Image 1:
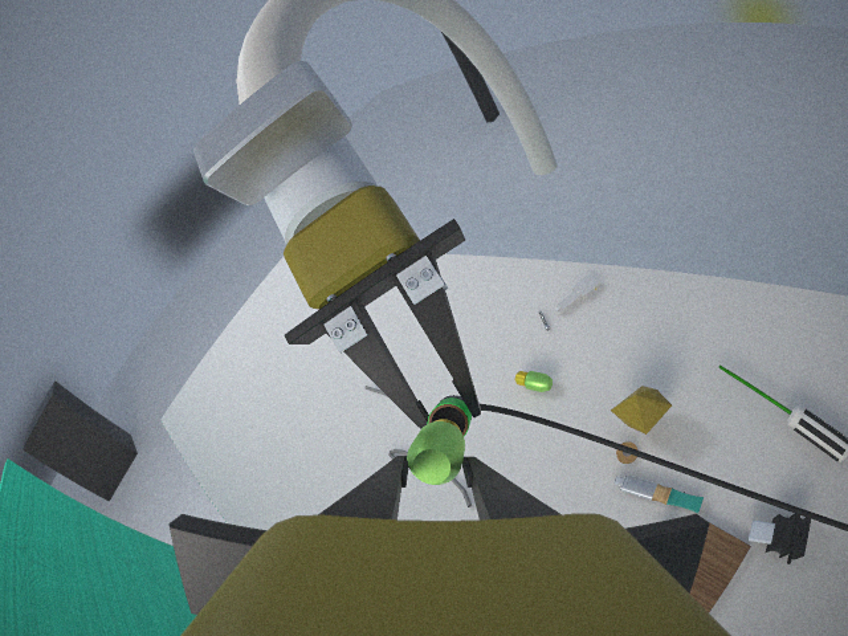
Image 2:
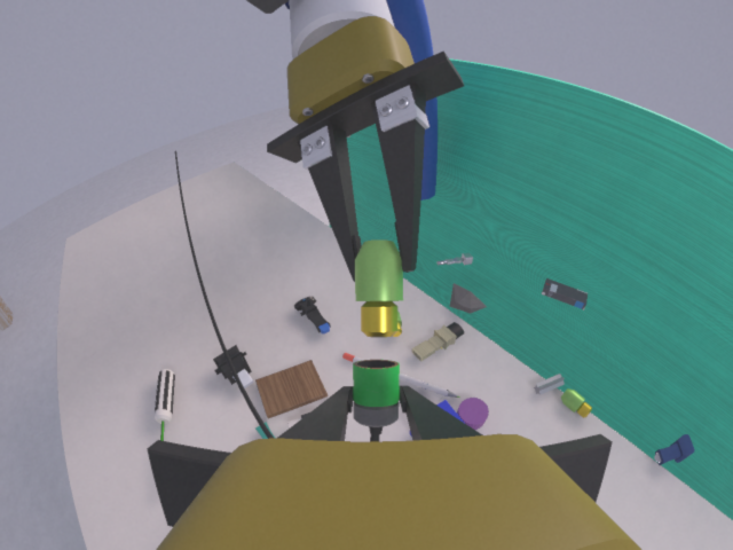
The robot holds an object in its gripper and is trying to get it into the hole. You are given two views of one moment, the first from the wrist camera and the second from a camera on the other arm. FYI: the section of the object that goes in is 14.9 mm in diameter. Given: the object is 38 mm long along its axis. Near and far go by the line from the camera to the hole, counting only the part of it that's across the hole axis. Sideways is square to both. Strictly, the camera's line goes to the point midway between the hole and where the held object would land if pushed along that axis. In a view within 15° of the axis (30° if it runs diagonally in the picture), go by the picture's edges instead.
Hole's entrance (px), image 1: (448, 423)
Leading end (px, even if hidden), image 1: (444, 435)
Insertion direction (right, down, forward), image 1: [0.19, 0.03, 0.98]
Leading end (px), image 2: (379, 336)
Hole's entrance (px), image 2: (376, 363)
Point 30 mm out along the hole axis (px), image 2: (376, 288)
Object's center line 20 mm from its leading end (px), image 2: (379, 286)
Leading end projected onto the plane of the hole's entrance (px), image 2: (379, 362)
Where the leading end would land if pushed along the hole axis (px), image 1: (447, 428)
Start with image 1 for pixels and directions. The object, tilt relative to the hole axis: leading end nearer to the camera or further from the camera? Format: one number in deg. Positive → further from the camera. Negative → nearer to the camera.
-0.8
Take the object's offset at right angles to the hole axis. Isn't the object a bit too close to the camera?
No
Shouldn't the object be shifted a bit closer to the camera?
Yes
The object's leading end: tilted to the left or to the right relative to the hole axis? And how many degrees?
2.2 deg left
